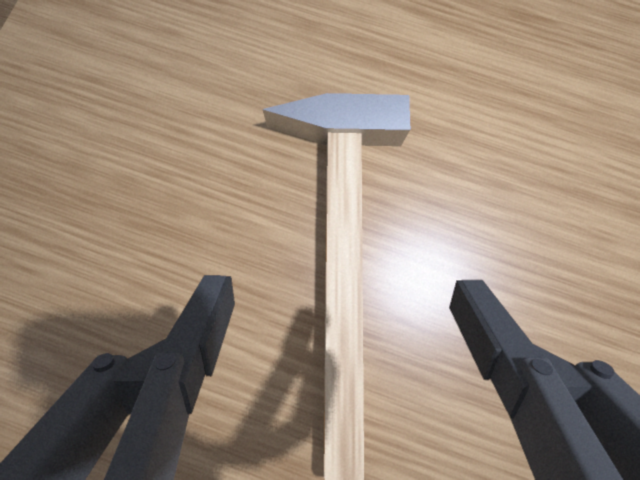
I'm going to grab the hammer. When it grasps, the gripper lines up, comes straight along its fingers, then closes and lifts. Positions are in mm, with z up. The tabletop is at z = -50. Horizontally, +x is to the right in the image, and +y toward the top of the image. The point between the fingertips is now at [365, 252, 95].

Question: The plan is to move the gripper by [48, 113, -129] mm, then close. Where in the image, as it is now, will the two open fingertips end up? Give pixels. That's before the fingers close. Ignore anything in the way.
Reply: [339, 149] and [439, 151]

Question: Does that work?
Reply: No.

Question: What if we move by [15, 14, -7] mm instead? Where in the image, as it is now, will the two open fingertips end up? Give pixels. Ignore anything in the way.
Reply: [279, 254] and [481, 257]

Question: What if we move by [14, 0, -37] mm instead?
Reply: [282, 292] and [451, 295]

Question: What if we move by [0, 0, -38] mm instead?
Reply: [252, 292] and [419, 295]

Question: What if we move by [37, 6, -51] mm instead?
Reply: [330, 280] and [484, 283]
